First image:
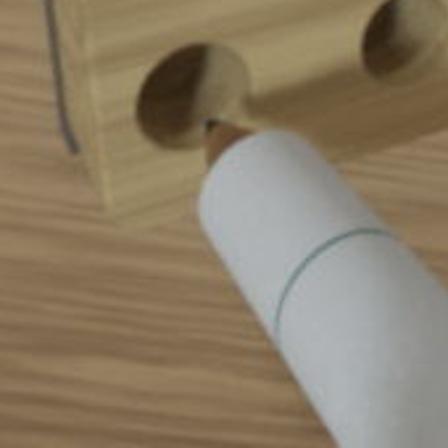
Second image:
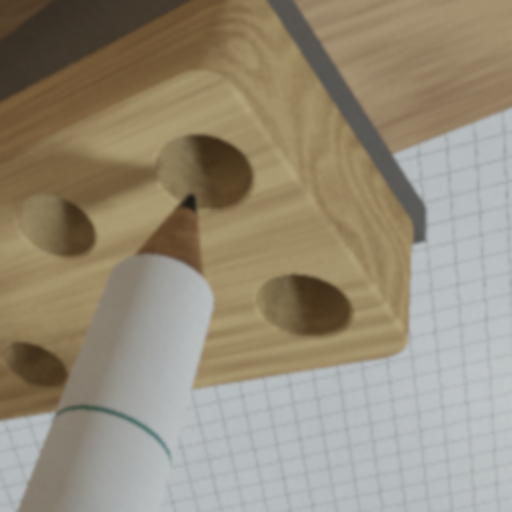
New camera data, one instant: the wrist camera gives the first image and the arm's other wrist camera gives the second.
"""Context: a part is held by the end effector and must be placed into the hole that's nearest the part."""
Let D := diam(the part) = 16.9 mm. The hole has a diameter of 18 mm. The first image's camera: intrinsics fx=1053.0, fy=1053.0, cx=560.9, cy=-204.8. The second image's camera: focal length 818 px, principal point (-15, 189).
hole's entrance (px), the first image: (197, 98)
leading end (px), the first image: (210, 124)
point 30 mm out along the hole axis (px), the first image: (258, 183)
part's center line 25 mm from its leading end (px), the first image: (266, 196)
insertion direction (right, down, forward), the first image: [-0.56, -0.15, 0.82]
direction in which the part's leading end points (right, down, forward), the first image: [-0.57, -0.13, 0.81]
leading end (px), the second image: (191, 196)
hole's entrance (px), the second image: (201, 174)
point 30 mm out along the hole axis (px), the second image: (164, 289)
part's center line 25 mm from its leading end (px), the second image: (157, 298)
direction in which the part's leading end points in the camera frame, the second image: [0.38, -0.64, 0.66]
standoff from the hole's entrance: 7.6 mm
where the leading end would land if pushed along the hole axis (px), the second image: (199, 170)
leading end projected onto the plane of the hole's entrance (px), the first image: (197, 104)

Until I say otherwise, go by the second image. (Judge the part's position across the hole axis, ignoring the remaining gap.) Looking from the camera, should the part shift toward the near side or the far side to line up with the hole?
Far side

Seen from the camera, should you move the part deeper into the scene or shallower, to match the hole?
Deeper

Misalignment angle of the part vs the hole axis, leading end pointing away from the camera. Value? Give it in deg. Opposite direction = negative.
-1

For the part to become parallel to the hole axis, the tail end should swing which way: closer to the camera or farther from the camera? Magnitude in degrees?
1° closer

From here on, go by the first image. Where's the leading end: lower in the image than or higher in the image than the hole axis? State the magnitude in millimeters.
1.0 mm lower

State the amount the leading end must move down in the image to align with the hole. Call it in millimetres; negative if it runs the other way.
-1.0
